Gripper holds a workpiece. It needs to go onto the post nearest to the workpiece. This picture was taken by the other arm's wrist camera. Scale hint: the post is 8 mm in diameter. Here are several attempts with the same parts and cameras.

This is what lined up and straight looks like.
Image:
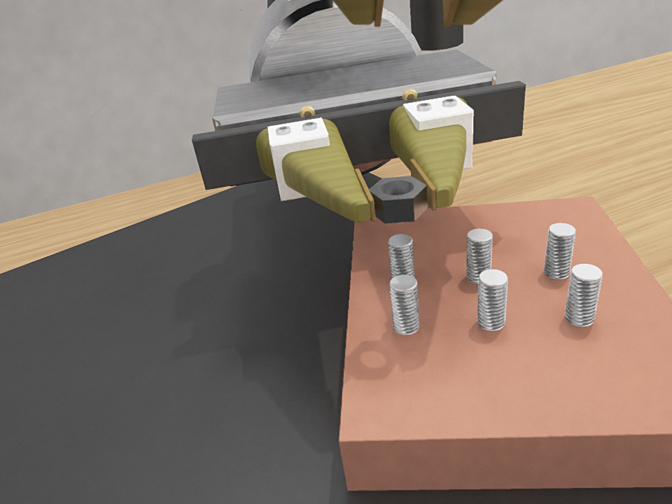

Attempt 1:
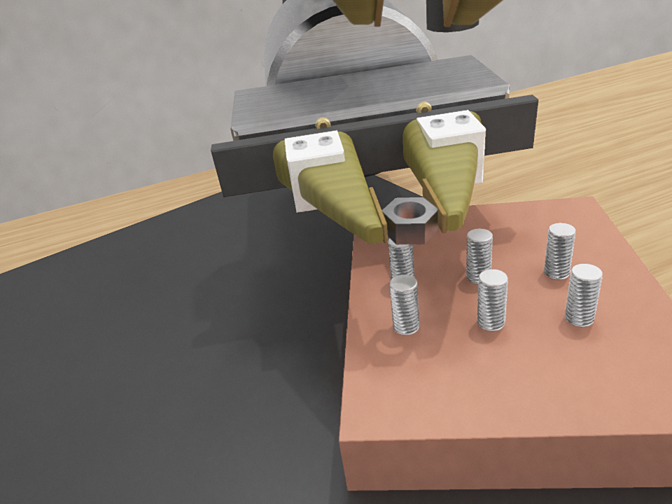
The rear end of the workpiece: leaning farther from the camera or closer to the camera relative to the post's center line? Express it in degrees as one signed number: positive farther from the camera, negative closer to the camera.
-4
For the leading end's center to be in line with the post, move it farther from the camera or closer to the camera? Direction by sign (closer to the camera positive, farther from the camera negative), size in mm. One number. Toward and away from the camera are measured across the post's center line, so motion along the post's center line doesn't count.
+2.4
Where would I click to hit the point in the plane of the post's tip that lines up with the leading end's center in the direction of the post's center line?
(412, 276)
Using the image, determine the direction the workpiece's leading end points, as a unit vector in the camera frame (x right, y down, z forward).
[0.08, 0.80, 0.59]

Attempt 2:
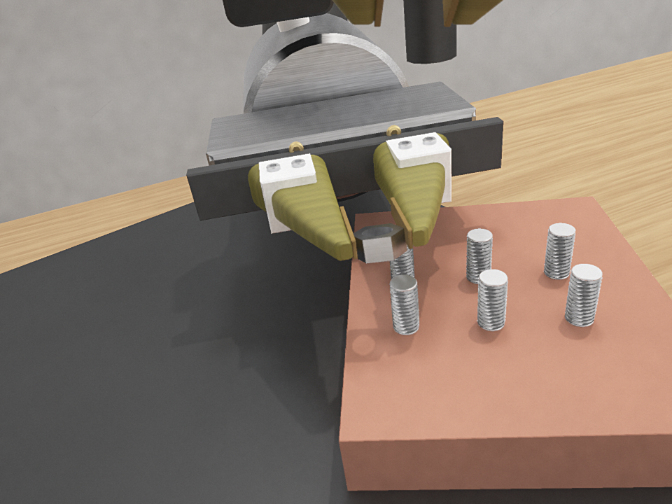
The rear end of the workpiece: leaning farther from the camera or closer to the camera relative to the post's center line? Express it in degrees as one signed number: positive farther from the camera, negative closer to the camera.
+14
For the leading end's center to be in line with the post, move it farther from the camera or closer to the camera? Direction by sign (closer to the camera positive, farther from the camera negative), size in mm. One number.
+1.0
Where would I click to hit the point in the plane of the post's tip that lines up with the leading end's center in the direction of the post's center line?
(383, 281)
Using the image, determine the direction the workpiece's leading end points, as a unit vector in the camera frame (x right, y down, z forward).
[0.16, 0.94, 0.31]

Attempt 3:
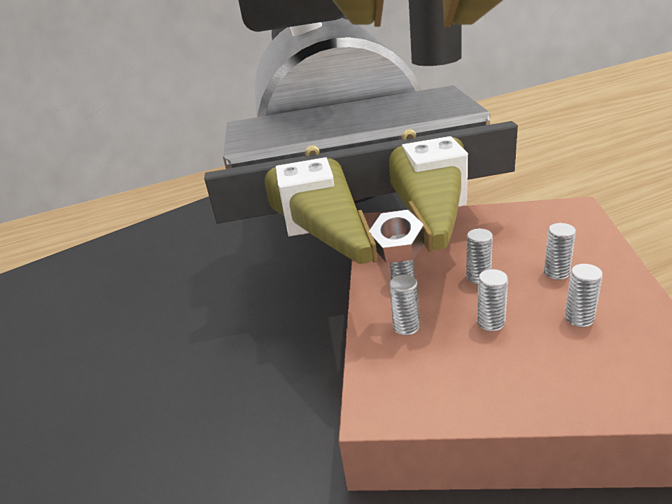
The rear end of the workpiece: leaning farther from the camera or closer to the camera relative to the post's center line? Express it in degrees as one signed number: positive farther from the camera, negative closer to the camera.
-16
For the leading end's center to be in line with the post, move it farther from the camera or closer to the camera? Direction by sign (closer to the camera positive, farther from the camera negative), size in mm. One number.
+4.4
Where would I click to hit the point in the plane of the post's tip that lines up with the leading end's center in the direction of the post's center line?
(400, 273)
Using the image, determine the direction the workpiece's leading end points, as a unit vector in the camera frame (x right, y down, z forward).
[0.21, 0.66, 0.73]

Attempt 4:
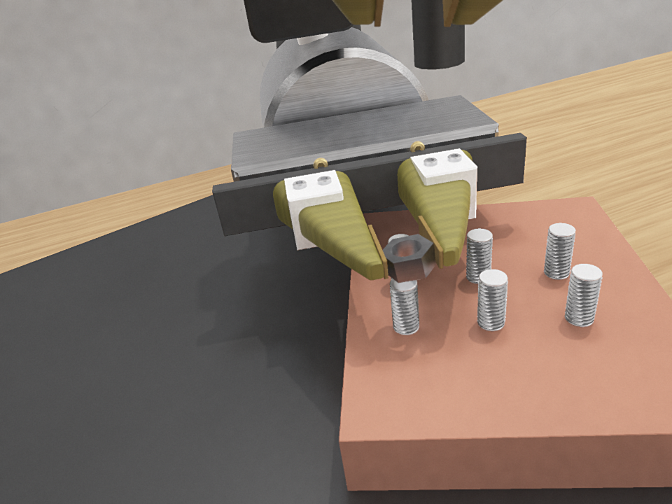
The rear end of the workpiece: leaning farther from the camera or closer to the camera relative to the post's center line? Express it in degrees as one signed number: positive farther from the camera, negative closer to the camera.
+2
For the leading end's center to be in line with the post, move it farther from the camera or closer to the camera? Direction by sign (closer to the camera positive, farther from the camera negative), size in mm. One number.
+0.5
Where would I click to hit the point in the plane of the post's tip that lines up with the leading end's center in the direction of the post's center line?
(411, 280)
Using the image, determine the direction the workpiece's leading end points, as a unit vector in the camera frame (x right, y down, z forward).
[0.26, 0.84, 0.48]

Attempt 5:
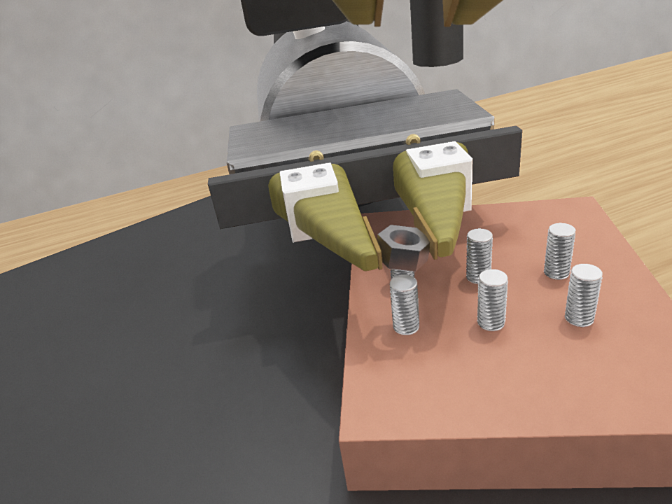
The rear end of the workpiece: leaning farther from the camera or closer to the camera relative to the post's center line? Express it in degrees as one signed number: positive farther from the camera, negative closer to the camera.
+2
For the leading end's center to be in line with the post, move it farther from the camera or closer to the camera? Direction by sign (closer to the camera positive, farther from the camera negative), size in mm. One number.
+1.8
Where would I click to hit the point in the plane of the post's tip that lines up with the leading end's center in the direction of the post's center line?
(402, 278)
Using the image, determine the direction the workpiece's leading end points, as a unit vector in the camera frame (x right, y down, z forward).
[-0.10, 0.85, 0.51]

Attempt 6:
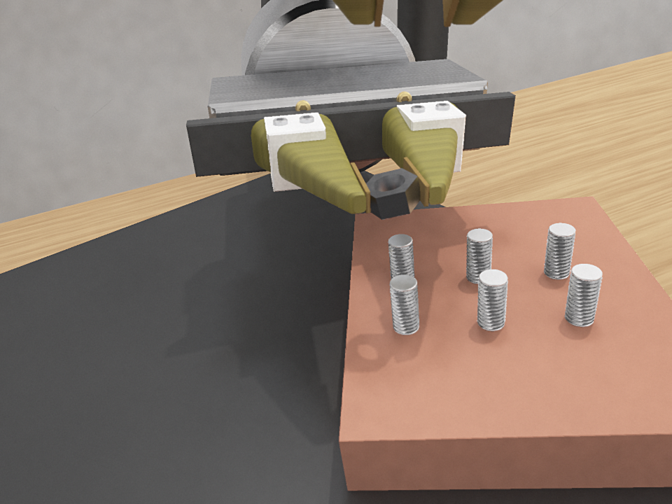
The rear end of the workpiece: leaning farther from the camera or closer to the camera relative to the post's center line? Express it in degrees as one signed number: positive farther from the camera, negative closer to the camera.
-3
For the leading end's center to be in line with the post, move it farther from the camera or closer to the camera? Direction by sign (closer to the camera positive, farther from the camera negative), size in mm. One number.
+3.1
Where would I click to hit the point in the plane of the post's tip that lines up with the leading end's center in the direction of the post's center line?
(399, 275)
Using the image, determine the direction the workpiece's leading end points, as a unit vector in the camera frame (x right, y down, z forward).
[0.27, 0.79, 0.55]

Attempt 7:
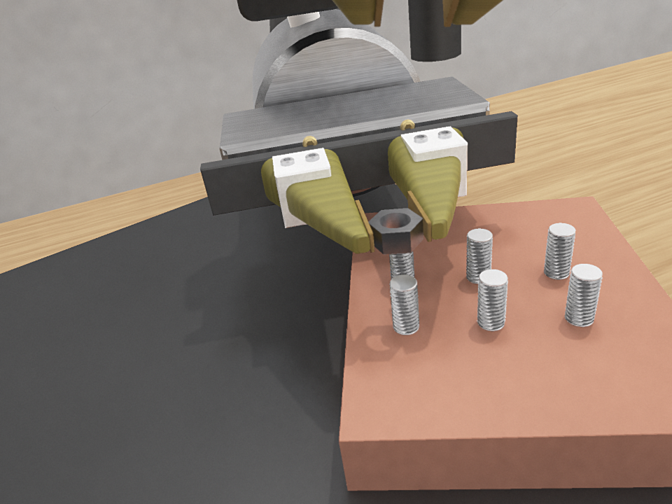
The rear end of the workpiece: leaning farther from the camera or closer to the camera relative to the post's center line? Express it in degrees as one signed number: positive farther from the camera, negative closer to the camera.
0
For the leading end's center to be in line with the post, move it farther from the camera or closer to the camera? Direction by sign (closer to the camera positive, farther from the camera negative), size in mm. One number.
+3.1
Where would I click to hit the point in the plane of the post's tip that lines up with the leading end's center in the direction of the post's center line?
(398, 276)
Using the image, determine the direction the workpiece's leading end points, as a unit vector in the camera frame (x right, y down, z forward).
[0.12, 0.84, 0.53]
